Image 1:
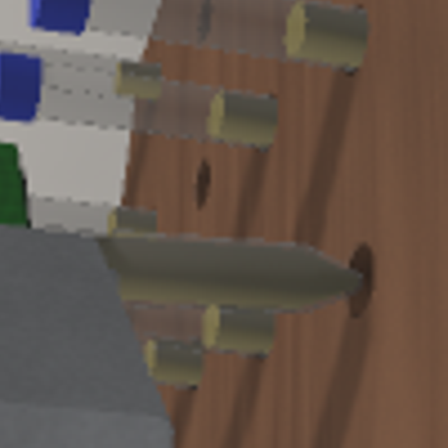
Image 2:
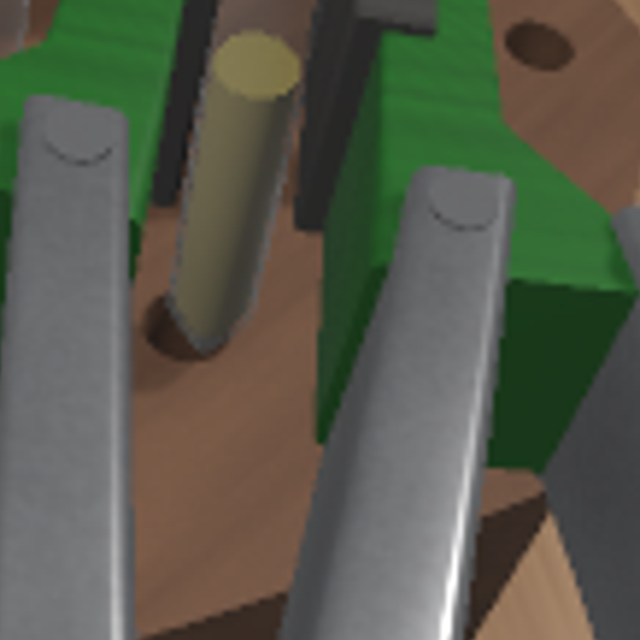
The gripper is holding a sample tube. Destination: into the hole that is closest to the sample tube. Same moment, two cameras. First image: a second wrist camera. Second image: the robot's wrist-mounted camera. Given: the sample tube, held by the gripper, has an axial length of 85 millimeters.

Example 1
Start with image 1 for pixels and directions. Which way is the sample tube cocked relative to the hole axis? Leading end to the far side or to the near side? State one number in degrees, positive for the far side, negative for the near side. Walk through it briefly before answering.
If it were straight, the sample tube would be seen about 65° from end-on
It's seen about 64° from end-on
Its rear end leans 65 - 64 = 1° to the near side, so its leading end points to the far side
Answer: 1

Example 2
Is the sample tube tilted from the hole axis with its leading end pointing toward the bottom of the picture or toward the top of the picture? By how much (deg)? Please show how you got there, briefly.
Leading end at x=359, y=282
30 mm back along its center line: x=147, y=269
If it were straight, that would be at x=147, y=257
The difference has a component of 12.3 px toward the bottom of the picture
At about 7.88 px/mm, that's 12.3 / 7.88 = 1.6 mm
Its rear end leans asin(1.6 / 30) = 3° that way, so its leading end points toward the top of the picture
Answer: up, 3 deg

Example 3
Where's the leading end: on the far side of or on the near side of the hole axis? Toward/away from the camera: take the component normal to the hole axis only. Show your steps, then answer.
Image 1: leading end at x=359, y=282, hole at x=358, y=279
Image 2: leading end at x=203, y=343, hole at x=187, y=324
Let g be the gap along the axis, d the offset away from image 1's camera, and s the offset downward in image 1
s ≈ 0.4 mm
In image 1 it looks -0.3 mm out along the axis: 0.91 g + 0.42 d = -0.3
In image 2 it looks 2.2 mm across the axis (right is positive): -0.65 d - 0.76 s = 2.2
Solving: g = 1.4 mm, d = -3.9 mm
Answer: near side
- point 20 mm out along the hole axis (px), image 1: x=222, y=263
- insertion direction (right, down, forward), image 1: [0.99, 0.11, 0.08]
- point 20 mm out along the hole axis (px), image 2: x=211, y=215
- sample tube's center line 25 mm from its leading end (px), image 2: x=228, y=210
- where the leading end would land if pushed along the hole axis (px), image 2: x=201, y=350
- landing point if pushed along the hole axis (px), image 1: x=369, y=283
